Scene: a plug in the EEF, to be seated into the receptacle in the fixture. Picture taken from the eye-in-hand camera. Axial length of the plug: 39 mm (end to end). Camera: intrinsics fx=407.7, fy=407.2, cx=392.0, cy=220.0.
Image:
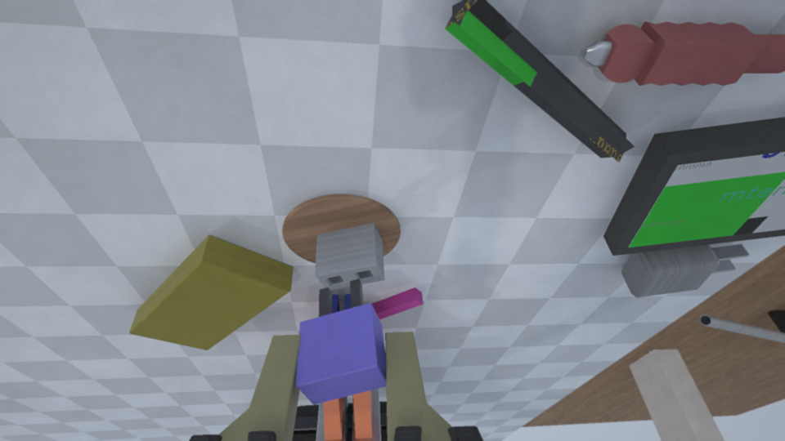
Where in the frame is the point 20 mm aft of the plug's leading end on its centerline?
[342, 332]
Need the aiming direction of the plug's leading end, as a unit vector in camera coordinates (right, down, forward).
[-0.12, -0.64, 0.76]
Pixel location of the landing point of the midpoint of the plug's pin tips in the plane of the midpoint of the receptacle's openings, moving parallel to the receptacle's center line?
[340, 273]
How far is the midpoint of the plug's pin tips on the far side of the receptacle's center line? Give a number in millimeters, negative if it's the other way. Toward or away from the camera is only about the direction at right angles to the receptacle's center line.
-4
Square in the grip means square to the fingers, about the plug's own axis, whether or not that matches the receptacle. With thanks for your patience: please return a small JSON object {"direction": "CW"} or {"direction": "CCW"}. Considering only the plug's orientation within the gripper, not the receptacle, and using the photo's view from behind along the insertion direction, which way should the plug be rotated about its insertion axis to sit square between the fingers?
{"direction": "CW"}
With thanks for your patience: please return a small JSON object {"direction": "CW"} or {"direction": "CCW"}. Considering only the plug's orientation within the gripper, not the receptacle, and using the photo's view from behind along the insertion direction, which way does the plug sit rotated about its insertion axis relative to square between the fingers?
{"direction": "CCW"}
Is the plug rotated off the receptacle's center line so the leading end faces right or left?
Left
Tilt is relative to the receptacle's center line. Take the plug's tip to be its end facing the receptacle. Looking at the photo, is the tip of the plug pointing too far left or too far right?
It's pointing too far left.
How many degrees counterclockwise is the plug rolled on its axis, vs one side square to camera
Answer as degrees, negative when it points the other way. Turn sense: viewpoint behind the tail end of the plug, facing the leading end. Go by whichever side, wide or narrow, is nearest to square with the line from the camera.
+19
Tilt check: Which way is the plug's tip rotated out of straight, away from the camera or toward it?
The tip is rotated 11° away from the camera.
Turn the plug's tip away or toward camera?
toward
